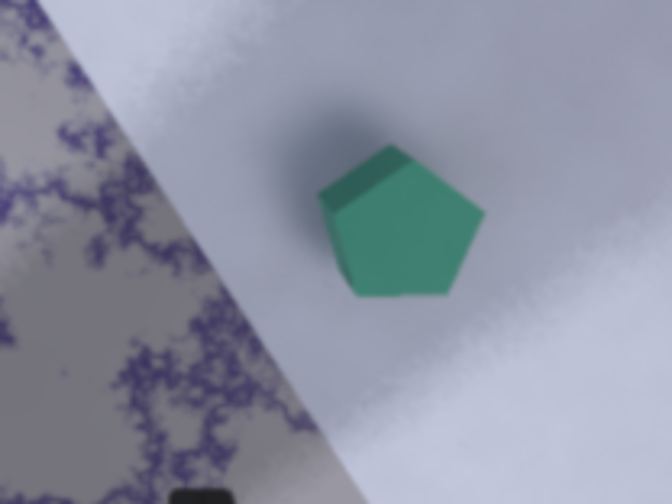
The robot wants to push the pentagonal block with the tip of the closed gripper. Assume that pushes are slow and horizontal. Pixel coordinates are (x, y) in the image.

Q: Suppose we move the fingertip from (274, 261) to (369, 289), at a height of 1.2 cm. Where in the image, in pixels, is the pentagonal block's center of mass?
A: (395, 225)

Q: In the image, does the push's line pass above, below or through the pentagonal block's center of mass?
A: Below it

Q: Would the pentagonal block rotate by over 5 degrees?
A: Yes
